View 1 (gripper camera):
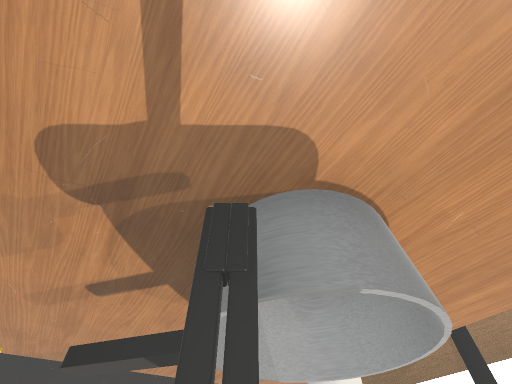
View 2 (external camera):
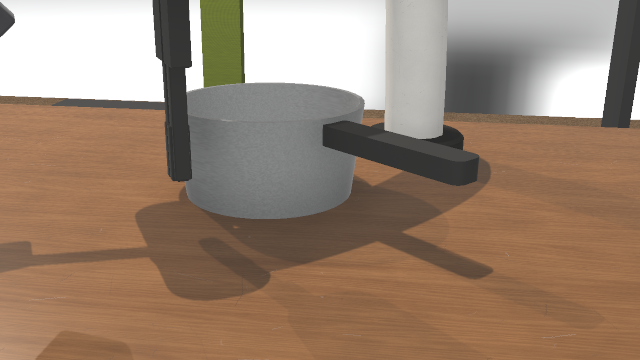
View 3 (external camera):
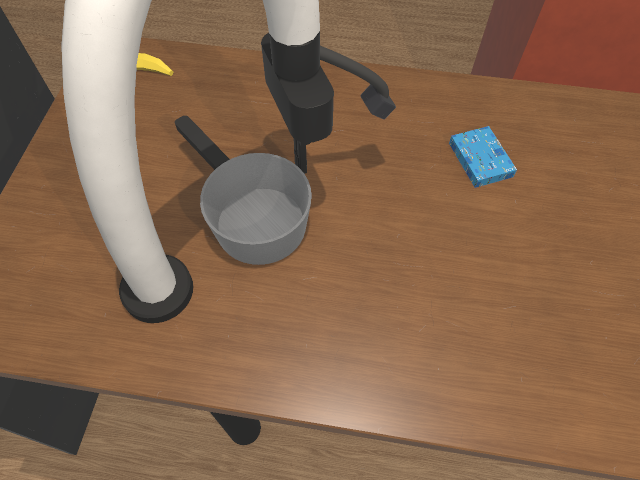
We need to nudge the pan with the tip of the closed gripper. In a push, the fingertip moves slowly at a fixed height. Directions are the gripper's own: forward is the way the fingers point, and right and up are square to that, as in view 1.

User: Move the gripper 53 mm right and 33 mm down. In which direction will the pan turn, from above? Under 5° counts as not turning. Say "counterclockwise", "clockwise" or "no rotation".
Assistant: clockwise

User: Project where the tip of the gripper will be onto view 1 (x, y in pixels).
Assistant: (327, 252)

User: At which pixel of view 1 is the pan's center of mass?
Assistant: (296, 283)

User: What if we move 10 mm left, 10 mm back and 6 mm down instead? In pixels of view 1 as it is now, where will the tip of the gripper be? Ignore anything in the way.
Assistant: (210, 236)

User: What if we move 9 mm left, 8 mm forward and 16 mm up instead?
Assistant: (211, 175)
